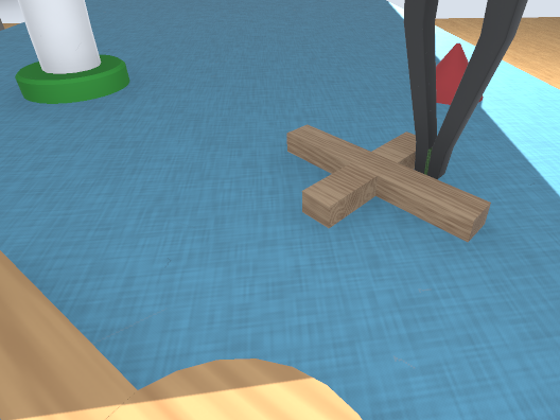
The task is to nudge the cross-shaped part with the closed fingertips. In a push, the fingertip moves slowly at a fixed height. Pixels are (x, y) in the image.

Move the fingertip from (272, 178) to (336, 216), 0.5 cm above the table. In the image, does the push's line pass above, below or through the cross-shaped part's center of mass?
Below it

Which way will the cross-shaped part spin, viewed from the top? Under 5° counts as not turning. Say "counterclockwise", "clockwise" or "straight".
counterclockwise
